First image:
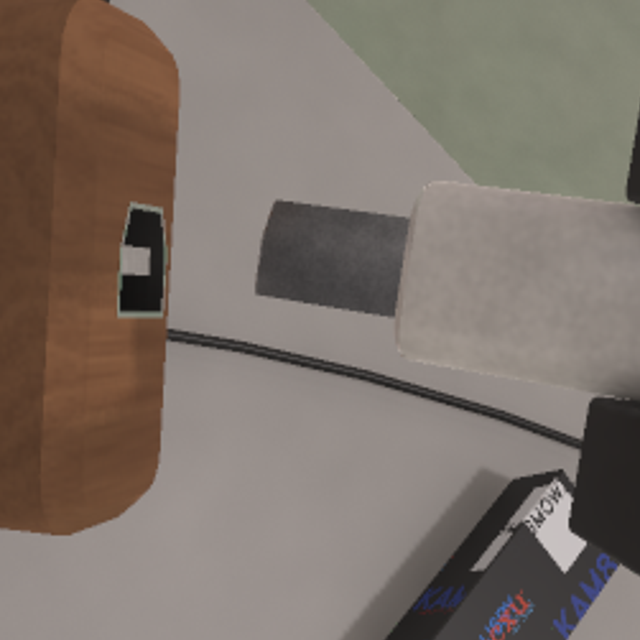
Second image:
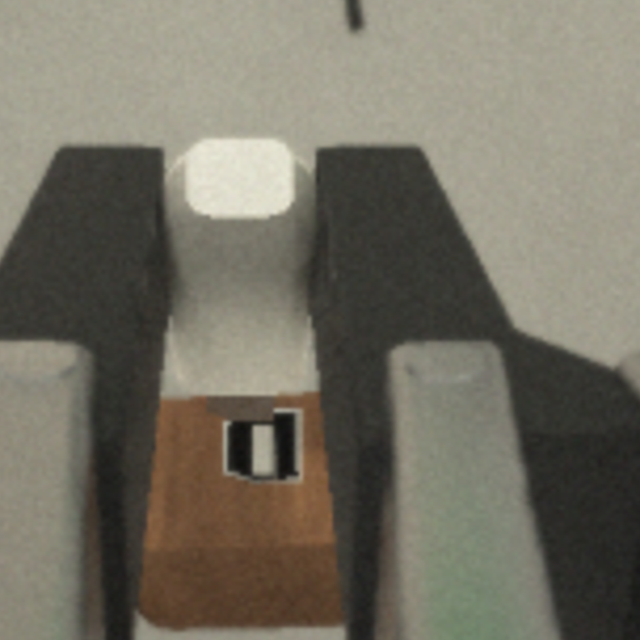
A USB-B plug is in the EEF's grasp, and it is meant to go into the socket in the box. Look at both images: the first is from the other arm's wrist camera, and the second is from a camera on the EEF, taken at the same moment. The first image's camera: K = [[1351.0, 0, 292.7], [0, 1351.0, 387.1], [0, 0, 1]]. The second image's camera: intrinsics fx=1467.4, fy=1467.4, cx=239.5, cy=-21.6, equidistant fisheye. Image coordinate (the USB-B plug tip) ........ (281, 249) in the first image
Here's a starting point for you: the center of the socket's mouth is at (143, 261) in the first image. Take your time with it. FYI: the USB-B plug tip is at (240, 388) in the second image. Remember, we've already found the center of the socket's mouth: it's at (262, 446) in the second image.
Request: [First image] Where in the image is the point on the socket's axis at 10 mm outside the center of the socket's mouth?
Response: (263, 268)
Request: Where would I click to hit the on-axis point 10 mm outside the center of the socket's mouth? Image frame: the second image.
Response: (255, 405)
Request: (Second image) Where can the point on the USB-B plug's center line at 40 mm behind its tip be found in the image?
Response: (240, 221)
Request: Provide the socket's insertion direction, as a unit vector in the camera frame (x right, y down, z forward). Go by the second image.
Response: [0.09, 0.71, 0.70]
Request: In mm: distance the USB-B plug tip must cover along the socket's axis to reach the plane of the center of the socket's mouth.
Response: 10.8 mm
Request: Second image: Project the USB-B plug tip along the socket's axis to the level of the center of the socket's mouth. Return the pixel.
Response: (248, 433)
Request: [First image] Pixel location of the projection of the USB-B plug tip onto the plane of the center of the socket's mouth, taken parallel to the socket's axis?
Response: (152, 242)
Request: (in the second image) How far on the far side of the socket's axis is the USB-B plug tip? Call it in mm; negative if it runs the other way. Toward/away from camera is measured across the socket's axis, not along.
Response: +2.0
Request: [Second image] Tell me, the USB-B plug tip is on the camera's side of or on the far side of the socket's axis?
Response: far side
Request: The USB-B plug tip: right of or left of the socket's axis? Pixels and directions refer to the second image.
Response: left
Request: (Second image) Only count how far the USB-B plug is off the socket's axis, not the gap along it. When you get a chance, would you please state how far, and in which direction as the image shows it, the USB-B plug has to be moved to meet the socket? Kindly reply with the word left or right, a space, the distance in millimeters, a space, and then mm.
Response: right 1.3 mm
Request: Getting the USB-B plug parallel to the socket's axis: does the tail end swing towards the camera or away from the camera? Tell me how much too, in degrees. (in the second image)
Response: away, 9 deg
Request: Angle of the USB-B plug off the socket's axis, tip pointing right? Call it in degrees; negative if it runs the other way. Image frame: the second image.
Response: -4
